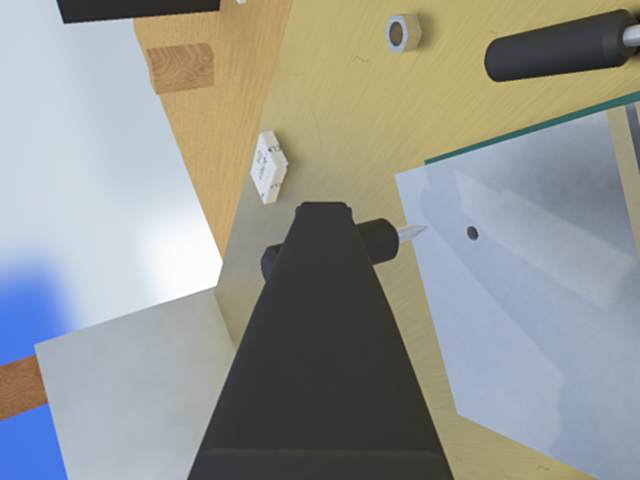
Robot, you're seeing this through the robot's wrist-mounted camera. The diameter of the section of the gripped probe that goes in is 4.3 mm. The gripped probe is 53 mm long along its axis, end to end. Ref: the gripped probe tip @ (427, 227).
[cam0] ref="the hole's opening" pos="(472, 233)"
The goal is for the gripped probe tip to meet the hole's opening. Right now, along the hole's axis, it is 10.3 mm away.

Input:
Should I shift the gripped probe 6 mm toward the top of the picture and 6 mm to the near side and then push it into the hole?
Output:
Not yet. That move goes the wrong way. Swing the gripped probe's back end 2° toward the bottom of the picture and 3° to the far side, pivoting on its tip. Move the gripped probe 6 mm toward the bottom of the picture and 6 mm to the near side. Then guide it straight in.

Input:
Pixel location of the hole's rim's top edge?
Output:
(469, 226)

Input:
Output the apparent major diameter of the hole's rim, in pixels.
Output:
15 px

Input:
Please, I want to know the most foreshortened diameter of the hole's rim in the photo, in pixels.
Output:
11 px

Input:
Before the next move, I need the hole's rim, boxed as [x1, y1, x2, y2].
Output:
[466, 225, 478, 240]

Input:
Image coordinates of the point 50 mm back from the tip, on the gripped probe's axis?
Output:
(278, 269)

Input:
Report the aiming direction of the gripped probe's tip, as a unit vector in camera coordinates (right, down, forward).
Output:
[0.87, -0.23, 0.43]

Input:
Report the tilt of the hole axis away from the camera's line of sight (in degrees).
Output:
49°

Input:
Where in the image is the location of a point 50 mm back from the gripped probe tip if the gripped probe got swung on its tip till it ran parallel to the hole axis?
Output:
(277, 278)

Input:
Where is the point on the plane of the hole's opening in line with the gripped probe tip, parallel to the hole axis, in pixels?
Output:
(453, 218)

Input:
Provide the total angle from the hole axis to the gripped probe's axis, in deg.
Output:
4°

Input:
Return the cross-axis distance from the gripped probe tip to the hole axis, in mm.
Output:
9 mm
